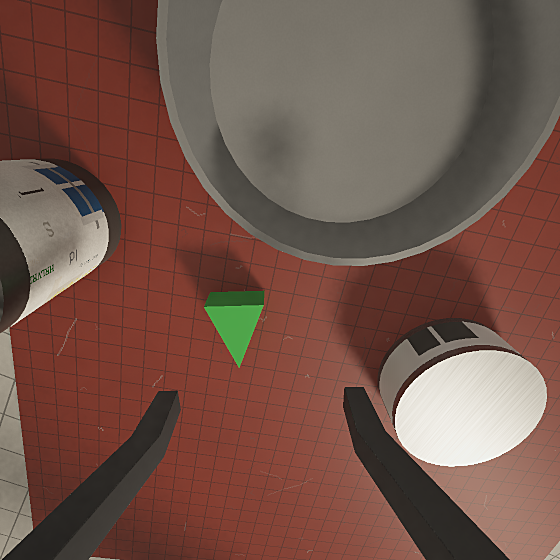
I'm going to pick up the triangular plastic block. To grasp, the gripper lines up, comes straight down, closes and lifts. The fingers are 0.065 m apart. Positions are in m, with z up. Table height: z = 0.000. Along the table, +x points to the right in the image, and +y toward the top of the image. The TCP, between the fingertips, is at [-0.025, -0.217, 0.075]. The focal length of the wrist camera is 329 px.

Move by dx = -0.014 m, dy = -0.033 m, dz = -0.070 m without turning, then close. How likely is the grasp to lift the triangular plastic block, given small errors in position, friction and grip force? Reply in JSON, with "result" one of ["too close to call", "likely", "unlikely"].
{"result": "too close to call"}

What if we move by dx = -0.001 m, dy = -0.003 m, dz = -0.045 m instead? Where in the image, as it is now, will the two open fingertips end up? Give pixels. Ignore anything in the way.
[201, 344] and [325, 342]

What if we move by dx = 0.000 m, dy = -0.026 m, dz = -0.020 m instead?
[196, 412] and [331, 409]
